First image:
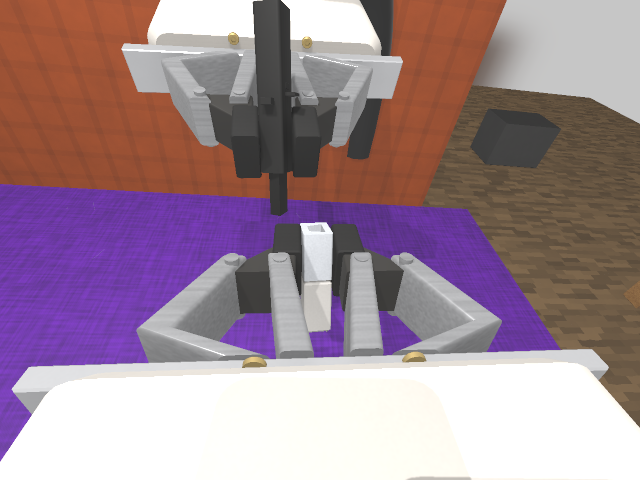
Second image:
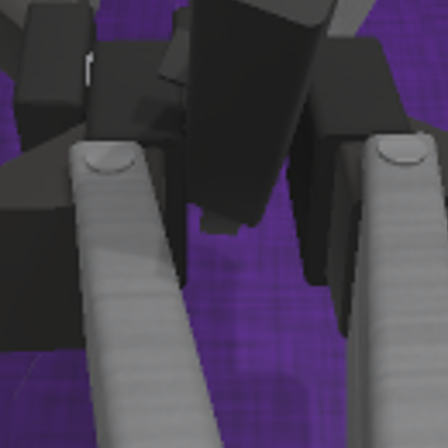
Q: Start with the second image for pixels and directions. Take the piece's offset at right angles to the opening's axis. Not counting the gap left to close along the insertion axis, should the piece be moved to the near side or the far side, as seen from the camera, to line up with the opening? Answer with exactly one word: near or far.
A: far

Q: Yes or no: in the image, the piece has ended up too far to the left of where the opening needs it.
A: No

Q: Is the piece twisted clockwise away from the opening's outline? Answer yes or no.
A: Yes

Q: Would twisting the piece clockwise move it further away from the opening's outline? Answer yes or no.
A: Yes

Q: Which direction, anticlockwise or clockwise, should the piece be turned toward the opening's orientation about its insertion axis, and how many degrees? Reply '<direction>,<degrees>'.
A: anticlockwise,24
